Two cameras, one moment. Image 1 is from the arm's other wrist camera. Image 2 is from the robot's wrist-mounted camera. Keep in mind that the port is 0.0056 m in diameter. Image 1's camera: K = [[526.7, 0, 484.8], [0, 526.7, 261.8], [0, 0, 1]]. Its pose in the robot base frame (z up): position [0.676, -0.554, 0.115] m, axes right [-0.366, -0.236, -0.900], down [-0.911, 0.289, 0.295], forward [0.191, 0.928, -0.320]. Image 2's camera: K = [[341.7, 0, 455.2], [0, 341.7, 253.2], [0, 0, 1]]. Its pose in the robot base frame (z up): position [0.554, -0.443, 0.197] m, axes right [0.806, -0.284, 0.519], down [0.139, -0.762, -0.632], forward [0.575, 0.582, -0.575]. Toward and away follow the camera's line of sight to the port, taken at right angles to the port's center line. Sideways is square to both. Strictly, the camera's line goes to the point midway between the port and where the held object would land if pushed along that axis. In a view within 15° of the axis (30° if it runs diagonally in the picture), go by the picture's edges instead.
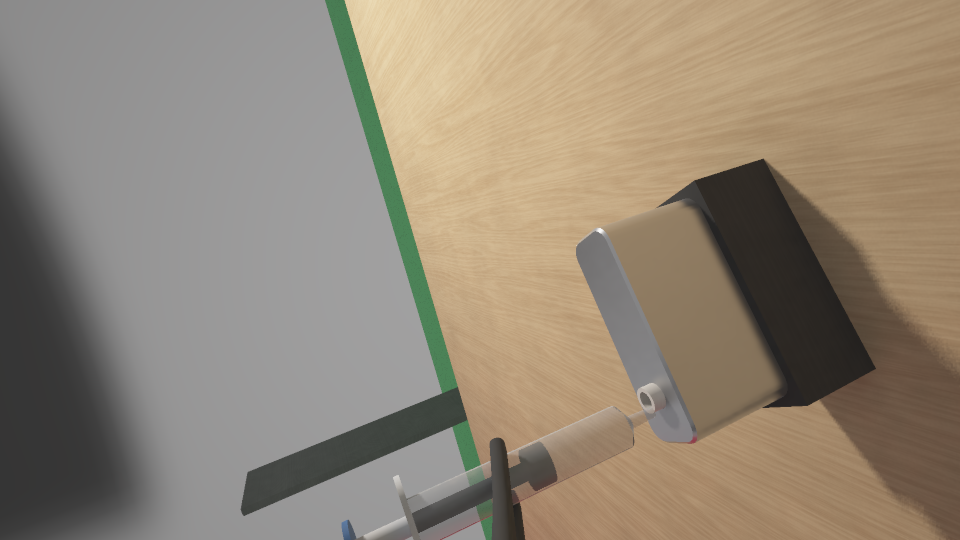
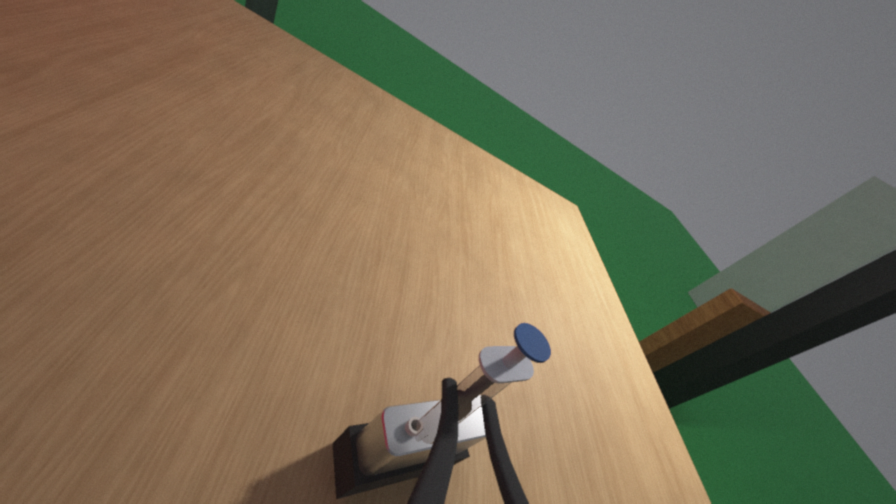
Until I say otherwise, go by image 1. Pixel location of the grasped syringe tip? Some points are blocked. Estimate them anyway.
(652, 412)
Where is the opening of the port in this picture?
(645, 400)
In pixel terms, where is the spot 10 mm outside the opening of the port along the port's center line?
(619, 413)
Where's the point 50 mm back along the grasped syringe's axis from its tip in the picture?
(497, 484)
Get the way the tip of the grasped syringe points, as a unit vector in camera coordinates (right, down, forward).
[0.91, -0.31, 0.27]
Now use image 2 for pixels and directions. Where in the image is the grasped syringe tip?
(417, 438)
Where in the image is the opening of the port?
(416, 425)
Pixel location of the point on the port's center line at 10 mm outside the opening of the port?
(425, 418)
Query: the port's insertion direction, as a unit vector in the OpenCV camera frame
[-0.52, 0.63, 0.58]
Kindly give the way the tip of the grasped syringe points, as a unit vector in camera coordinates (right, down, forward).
[-0.51, 0.67, 0.55]
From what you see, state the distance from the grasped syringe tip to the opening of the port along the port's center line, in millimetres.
3.3 mm
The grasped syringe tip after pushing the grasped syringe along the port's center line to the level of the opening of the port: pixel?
(414, 440)
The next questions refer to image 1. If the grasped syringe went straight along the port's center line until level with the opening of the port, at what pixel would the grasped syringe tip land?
(661, 407)
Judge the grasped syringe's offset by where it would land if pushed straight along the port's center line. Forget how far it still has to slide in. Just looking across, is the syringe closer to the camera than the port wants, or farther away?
closer
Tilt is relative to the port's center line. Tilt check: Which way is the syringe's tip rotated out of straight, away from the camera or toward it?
The tip is rotated 3° toward the camera.
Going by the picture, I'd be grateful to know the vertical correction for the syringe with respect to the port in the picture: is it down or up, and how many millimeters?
Up, 3.7 mm
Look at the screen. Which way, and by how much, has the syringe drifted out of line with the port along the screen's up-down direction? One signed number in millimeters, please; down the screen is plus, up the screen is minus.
+3.7 mm
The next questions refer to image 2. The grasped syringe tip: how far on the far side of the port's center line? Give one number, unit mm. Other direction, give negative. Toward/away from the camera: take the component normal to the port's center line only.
-4.8
